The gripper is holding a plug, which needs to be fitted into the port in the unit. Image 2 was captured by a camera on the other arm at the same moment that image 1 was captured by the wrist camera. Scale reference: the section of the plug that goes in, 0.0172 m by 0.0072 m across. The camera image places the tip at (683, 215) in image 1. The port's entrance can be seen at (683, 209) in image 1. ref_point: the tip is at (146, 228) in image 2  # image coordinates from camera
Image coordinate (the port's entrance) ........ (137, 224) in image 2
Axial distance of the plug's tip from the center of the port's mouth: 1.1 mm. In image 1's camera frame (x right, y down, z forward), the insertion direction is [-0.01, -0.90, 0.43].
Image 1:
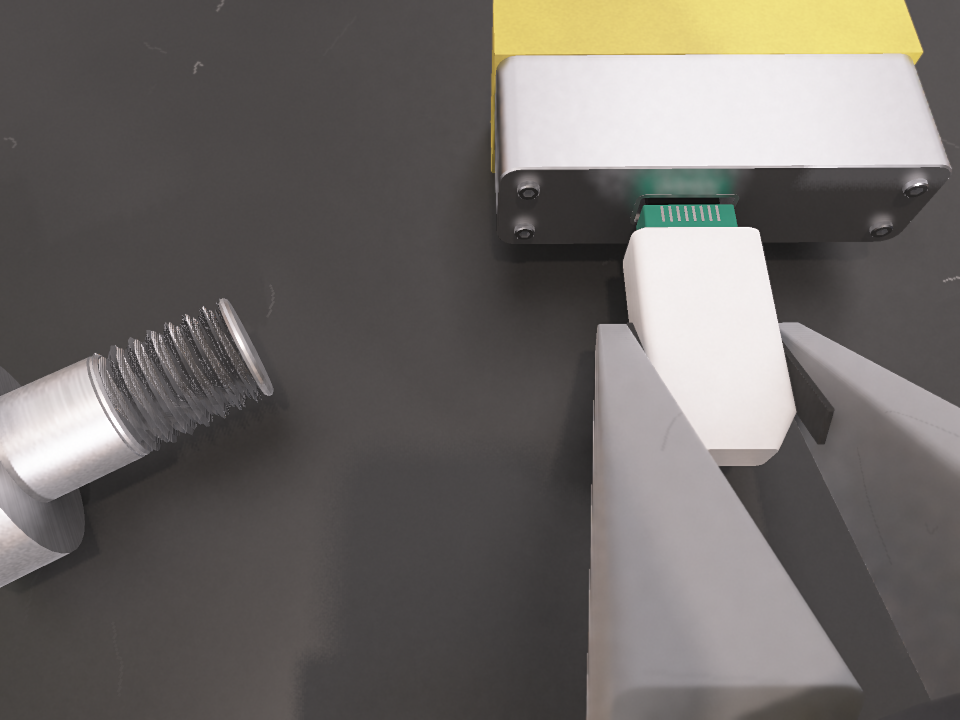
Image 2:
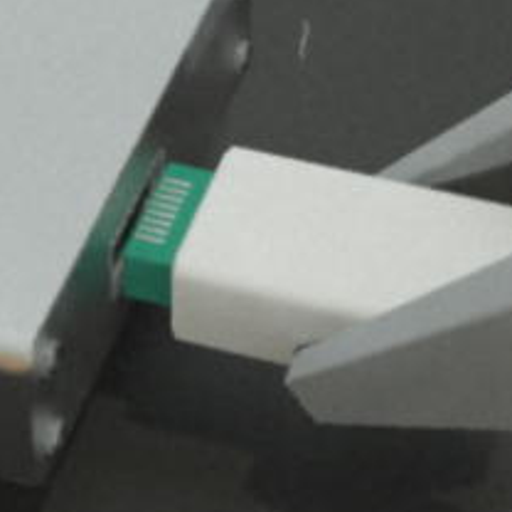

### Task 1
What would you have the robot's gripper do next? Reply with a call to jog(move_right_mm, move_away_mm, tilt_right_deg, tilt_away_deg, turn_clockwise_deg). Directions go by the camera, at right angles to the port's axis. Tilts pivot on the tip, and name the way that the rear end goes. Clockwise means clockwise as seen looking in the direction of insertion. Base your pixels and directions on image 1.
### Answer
jog(0.1, -0.2, 0, 0, 0)
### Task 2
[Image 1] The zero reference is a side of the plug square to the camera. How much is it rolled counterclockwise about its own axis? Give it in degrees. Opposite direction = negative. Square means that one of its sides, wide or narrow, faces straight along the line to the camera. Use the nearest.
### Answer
-19
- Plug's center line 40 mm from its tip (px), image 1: (713, 409)
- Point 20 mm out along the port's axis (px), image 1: (697, 300)
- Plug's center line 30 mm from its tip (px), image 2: (386, 283)
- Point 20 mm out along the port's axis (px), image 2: (296, 260)
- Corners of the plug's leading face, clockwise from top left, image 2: (168, 160), (169, 204), (122, 296), (121, 253)
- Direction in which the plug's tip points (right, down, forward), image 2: [-0.93, -0.22, 0.29]
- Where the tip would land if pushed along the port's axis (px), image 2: (137, 226)
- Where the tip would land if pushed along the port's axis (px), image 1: (683, 210)
